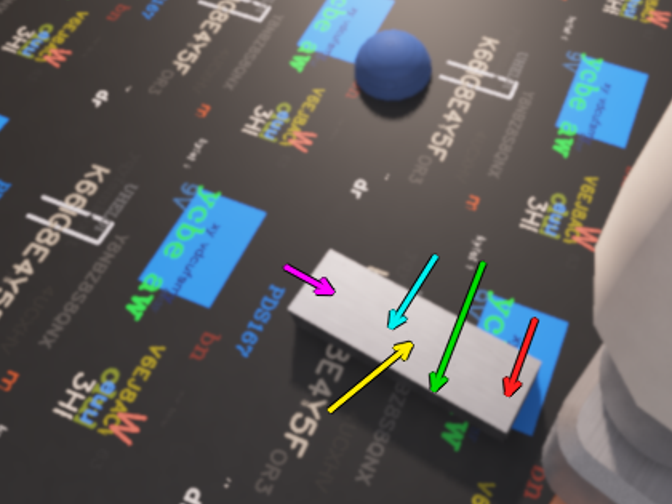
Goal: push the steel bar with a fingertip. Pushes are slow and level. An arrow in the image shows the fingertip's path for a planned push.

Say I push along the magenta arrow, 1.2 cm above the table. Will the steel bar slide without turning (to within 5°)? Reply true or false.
true
